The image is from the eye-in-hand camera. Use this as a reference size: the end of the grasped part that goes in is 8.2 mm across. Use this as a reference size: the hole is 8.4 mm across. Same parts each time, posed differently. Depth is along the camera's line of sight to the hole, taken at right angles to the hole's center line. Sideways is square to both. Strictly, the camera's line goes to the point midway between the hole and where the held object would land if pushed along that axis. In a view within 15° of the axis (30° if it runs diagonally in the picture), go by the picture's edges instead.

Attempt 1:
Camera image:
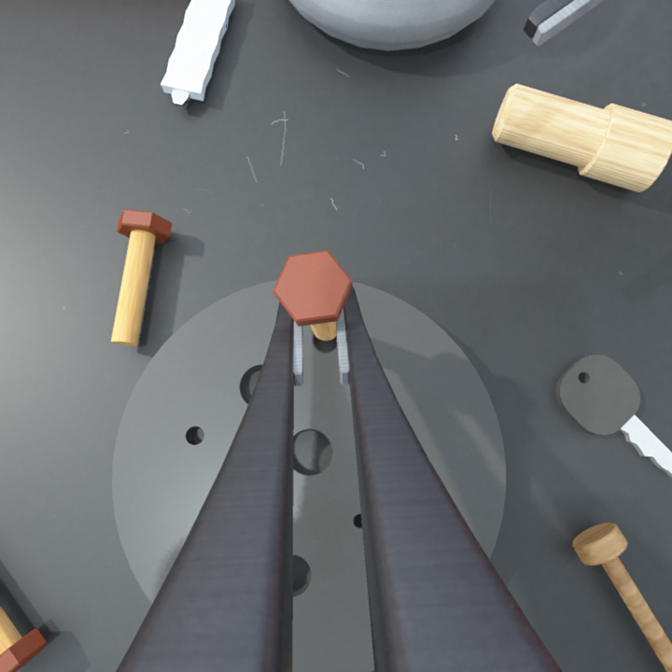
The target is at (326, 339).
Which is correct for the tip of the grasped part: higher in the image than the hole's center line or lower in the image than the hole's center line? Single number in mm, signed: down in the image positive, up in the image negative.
-1.3
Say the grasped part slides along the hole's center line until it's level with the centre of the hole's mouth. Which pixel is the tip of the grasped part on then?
(326, 335)
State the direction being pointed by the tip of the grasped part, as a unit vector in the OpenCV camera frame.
[0.06, 0.21, 0.98]

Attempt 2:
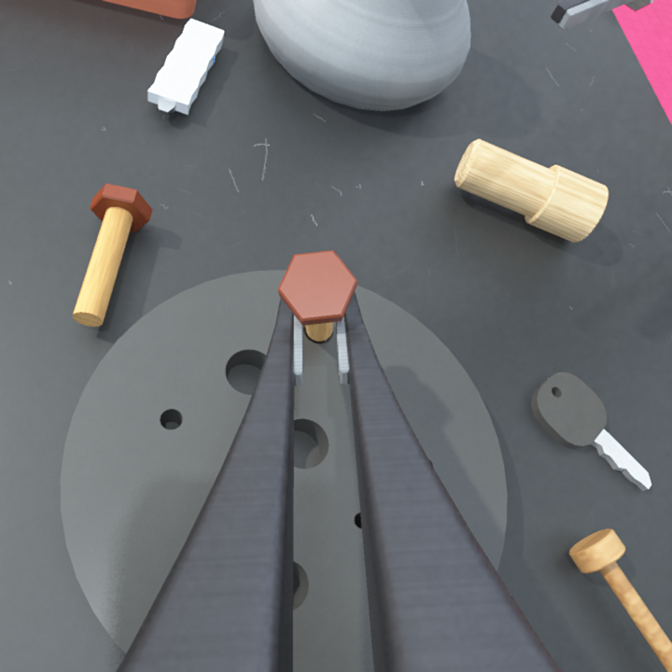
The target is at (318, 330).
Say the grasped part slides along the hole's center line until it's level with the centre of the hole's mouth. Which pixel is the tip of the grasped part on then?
(318, 330)
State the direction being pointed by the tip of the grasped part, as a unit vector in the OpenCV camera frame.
[-0.01, 0.22, 0.98]

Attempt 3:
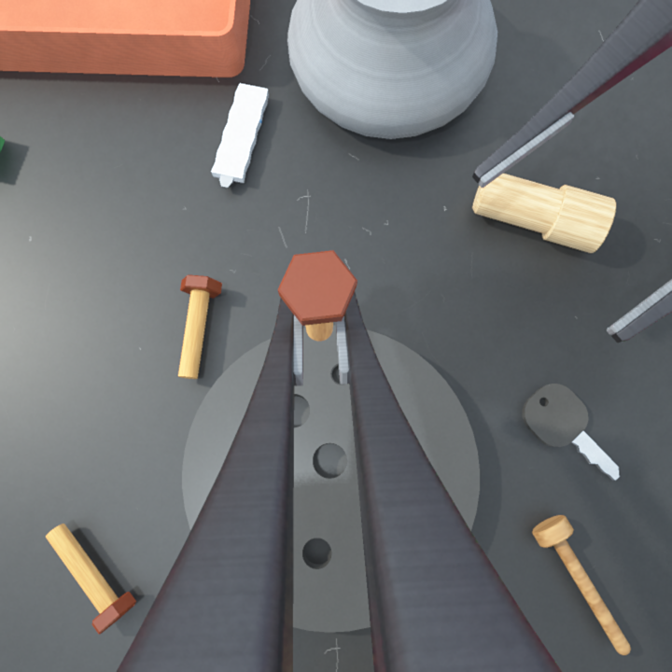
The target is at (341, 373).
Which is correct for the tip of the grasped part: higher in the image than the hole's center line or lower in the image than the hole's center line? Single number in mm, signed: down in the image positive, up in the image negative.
-3.9
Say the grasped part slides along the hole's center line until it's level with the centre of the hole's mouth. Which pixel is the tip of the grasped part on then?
(326, 364)
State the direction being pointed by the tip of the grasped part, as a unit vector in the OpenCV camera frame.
[-0.01, 0.22, 0.98]

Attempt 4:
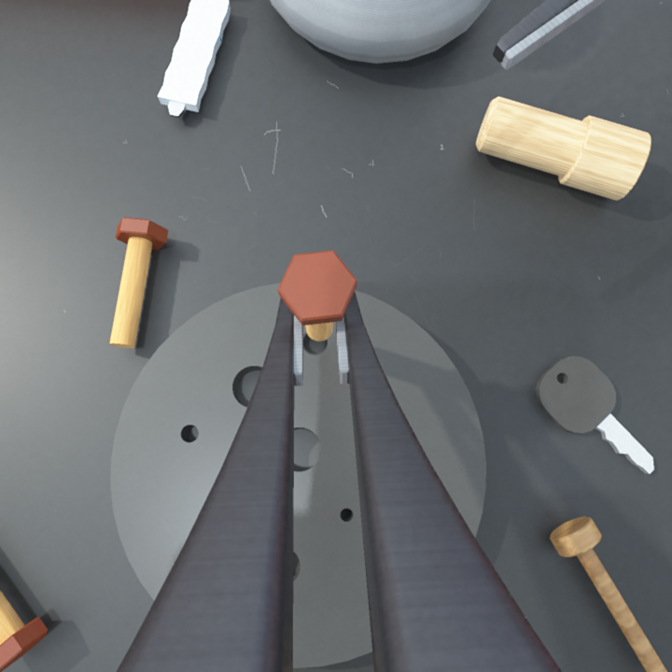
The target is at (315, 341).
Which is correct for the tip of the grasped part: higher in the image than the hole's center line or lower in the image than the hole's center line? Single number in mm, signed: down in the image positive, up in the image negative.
-0.1
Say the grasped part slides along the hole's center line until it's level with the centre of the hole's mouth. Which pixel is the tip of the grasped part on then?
(320, 341)
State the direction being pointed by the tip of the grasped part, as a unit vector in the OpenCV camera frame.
[-0.01, 0.22, 0.98]

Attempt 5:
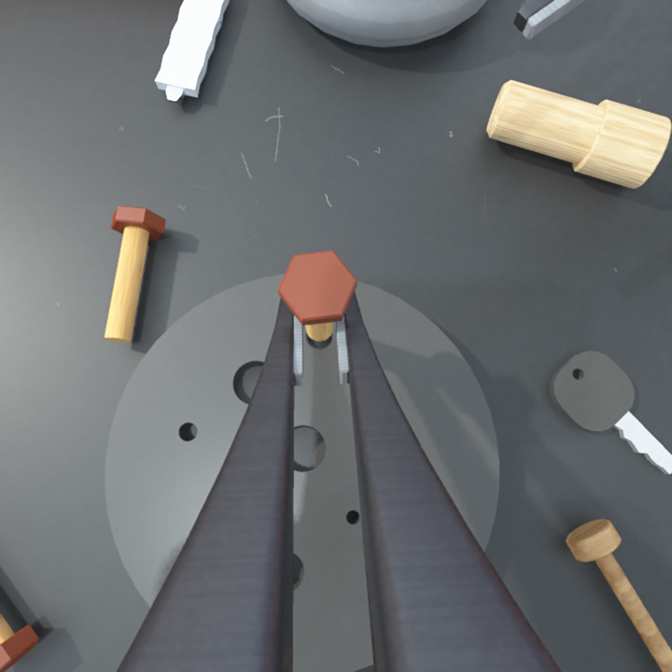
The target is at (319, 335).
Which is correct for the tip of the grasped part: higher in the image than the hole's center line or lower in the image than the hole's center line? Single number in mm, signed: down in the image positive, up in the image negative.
0.0
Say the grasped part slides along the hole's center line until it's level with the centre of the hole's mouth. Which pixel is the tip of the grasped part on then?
(319, 335)
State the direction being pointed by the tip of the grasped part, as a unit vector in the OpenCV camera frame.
[-0.01, 0.22, 0.98]

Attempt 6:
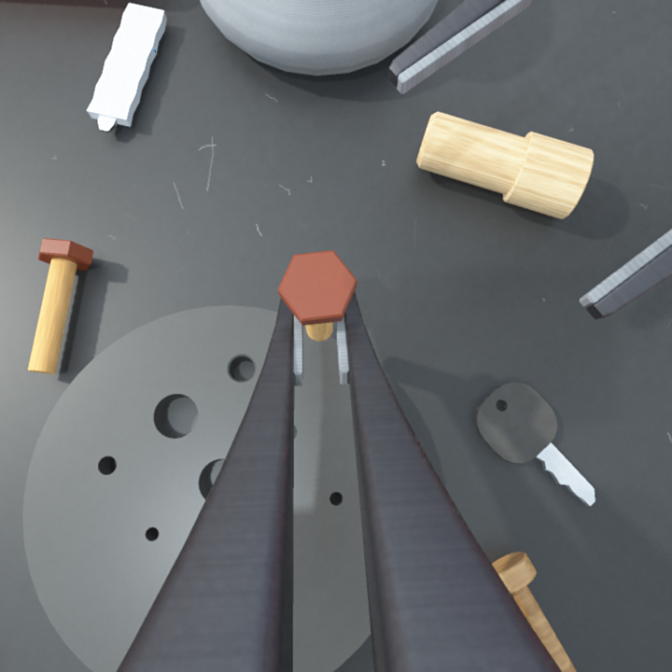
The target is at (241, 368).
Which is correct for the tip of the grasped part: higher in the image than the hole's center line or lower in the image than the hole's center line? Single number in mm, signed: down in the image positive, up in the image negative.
-10.3
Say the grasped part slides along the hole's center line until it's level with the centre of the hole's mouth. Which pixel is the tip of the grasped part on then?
(319, 337)
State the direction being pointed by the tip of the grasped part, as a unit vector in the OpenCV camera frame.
[-0.01, 0.22, 0.98]

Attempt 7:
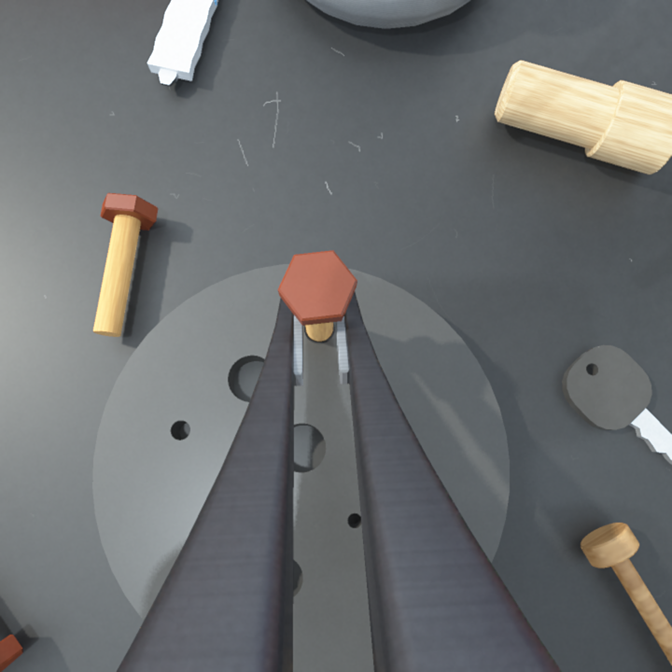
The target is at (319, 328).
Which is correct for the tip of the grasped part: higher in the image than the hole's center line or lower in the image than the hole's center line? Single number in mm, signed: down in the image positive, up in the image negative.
0.0
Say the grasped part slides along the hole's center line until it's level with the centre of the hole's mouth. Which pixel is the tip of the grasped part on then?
(319, 328)
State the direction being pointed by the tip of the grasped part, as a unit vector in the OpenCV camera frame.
[-0.01, 0.22, 0.98]

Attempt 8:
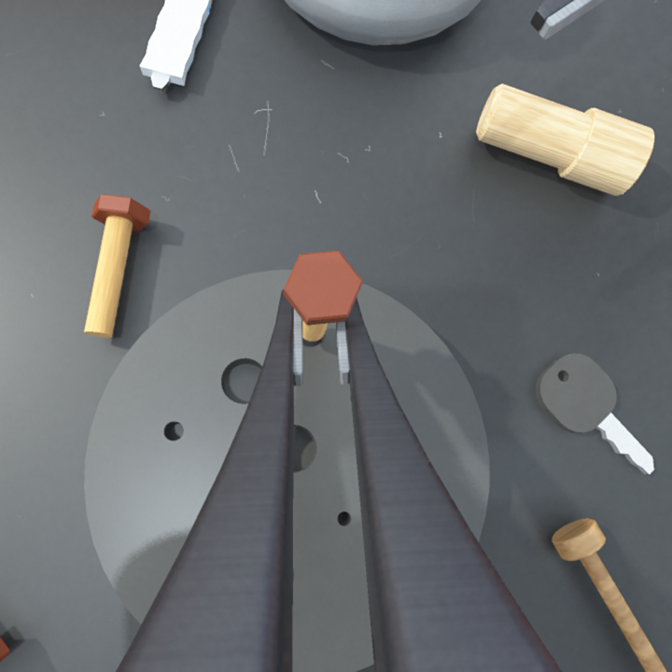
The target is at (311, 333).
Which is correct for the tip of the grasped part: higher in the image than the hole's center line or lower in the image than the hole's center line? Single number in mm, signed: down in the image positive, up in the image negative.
0.0
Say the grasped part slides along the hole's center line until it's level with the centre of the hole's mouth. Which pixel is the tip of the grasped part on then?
(310, 333)
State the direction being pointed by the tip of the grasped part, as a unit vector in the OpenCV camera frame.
[-0.10, 0.22, 0.97]
